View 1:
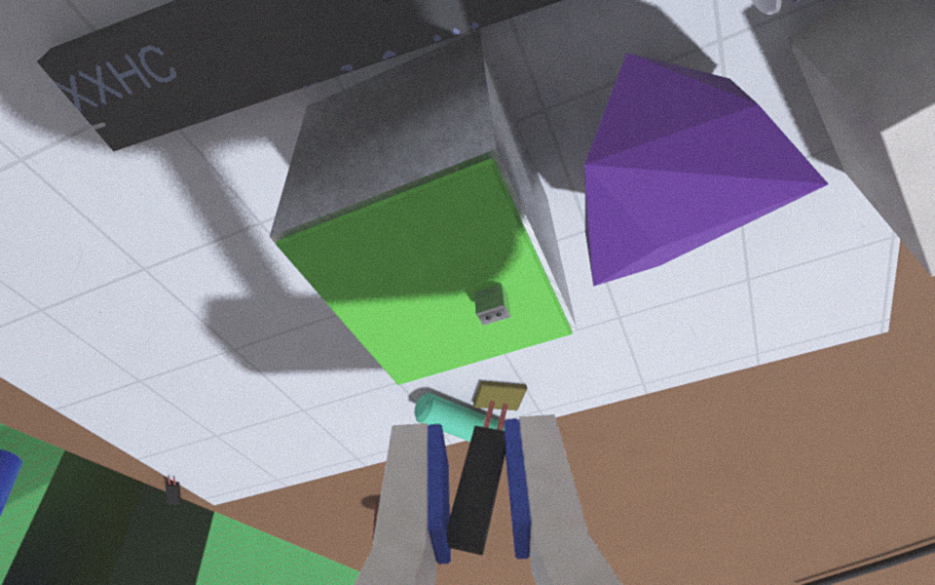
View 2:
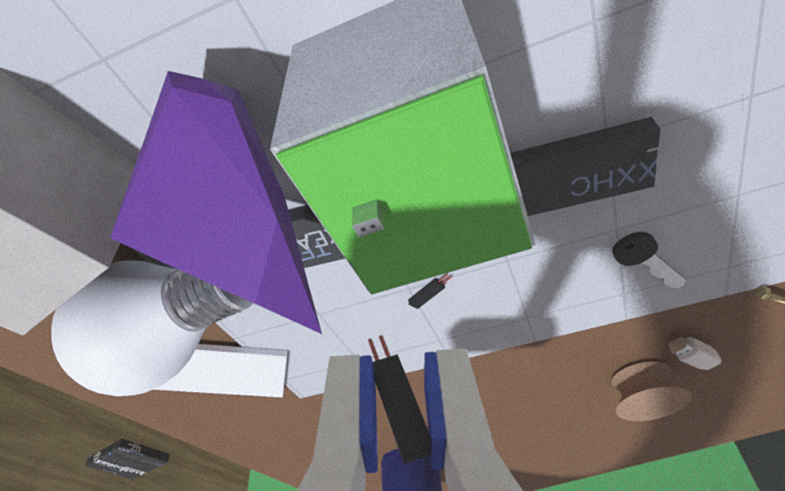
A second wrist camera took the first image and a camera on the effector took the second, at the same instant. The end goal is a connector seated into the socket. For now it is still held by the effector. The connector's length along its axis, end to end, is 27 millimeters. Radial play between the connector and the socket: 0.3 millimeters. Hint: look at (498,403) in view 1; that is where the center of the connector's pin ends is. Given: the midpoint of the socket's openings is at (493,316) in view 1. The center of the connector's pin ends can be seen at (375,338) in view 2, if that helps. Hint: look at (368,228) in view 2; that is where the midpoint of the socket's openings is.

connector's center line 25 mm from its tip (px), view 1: (467,532)
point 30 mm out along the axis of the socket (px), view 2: (369,327)
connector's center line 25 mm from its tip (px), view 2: (414,443)
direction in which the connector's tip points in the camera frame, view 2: [-0.31, -0.67, 0.67]
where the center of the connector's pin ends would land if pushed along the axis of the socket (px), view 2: (373,247)
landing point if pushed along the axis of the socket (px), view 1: (488,296)

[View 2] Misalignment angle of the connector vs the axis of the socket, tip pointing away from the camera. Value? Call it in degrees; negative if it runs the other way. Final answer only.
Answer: 1

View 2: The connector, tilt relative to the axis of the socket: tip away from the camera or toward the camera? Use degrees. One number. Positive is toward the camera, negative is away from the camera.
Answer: -1

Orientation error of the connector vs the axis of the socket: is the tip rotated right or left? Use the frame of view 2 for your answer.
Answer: left

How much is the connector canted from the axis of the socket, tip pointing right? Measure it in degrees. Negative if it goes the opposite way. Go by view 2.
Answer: -16

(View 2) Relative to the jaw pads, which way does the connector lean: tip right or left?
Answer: left

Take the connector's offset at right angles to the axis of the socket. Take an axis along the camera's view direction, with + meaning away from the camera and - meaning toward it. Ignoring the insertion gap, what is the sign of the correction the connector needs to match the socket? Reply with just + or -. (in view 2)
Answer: -

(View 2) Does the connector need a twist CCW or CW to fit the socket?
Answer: It needs a 19° twist CCW.

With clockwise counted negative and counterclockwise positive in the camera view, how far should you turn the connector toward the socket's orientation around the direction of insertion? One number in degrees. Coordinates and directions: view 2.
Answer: +19°

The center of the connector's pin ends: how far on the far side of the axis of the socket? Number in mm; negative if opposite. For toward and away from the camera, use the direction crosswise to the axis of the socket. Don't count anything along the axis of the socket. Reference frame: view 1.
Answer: -6.9

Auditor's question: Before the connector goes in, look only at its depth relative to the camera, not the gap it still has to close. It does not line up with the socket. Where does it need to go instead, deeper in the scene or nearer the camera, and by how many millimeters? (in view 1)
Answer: Deeper in the scene, 6.9 mm
